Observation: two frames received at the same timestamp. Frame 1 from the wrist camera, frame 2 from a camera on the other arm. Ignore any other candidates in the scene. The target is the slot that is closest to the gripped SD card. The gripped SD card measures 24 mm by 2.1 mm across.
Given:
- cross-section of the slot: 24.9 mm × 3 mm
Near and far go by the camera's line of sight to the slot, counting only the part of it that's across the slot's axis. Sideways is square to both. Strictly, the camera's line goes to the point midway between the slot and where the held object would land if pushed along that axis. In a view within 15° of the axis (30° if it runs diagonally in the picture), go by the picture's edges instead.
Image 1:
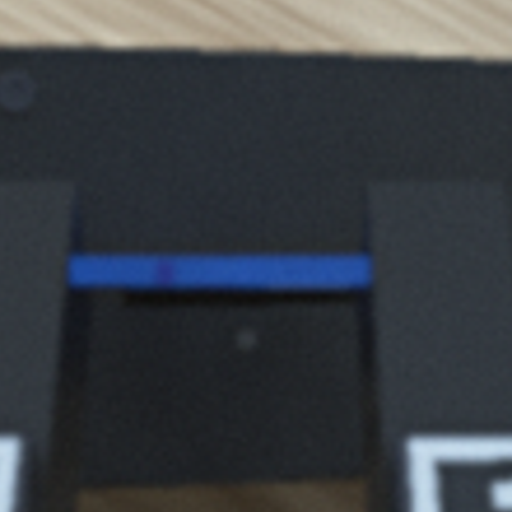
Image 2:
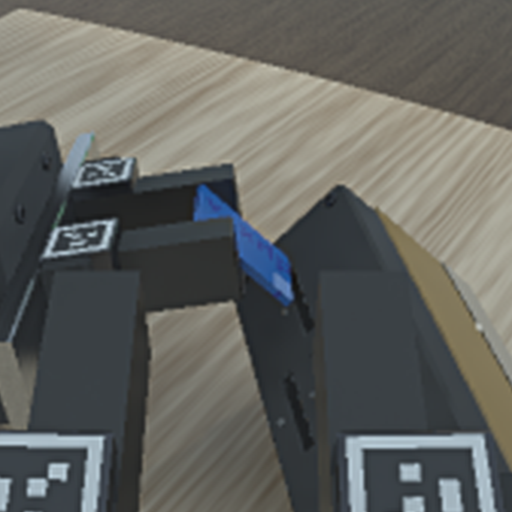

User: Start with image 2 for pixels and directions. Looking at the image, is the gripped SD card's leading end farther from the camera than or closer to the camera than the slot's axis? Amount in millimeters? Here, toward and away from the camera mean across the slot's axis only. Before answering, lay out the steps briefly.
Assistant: Image 2: leading end at [287, 281], slot at [298, 299]
Image 1: leading end at [228, 277], slot at [245, 291]
Let g be the gap along the axis, d the offset away from image 2's camera, and s the offset downward in image 2
s ≈ -2.3 mm
In image 2 it looks 5.0 mm out along the axis: 0.82 g + 0.58 d = 5.0
In image 1 it looks -1.6 mm out along the axis: 0.22 g - 0.93 d + 0.28 s = -1.6
Solving: g = 4.6 mm, d = 2.1 mm
So: farther, 2.1 mm

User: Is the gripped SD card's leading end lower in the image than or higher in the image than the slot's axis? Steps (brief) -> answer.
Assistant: Leading end at [287, 281], slot at [298, 299]
Gap along the axis ≈ 4.7 mm
Pushed straight in, it lands at [299, 290]
Its miss has a component of 8.8 px up in the image
Scale that way ≈ 3.78 px/mm
Offset = 8.8 / 3.78 = 2.3 mm
So: higher

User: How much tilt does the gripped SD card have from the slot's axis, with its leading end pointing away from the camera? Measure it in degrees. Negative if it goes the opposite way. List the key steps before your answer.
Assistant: If it were straight, the gripped SD card would be seen about 56° from end-on
It's seen about 69° from end-on
Its rear end leans 69 - 56 = 13° farther from the camera, so its leading end points closer to the camera
So: -13

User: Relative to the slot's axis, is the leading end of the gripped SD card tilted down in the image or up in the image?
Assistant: down
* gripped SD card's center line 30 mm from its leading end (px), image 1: [220, 272]
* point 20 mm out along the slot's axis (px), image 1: [293, 287]
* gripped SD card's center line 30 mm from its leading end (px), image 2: [203, 209]
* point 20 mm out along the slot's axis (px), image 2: [245, 261]
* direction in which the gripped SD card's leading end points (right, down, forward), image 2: [0.72, 0.60, 0.34]
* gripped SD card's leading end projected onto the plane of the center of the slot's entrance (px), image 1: [218, 278]

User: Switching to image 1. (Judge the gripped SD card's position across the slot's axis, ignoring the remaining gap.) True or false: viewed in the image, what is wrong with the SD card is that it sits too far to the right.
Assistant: False

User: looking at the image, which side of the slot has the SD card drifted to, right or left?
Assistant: left
